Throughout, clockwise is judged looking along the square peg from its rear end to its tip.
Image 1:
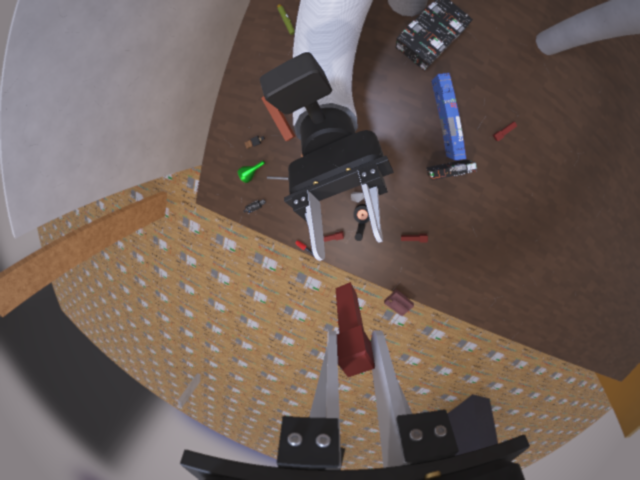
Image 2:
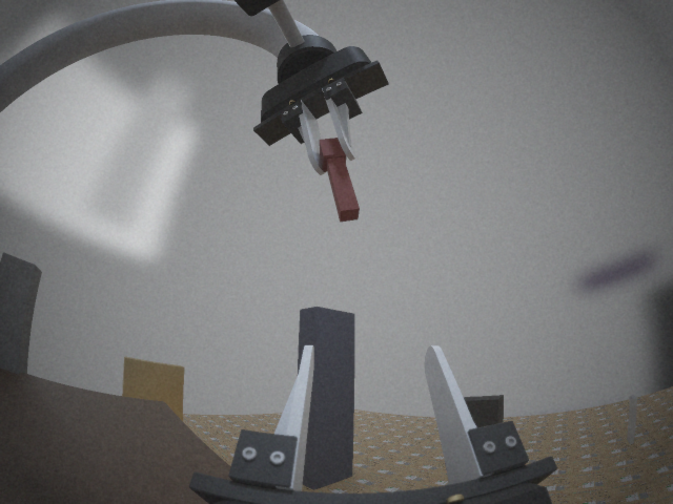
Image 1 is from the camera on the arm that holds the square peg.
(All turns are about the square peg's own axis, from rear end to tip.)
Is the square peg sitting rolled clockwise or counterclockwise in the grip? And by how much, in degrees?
28.3° counterclockwise
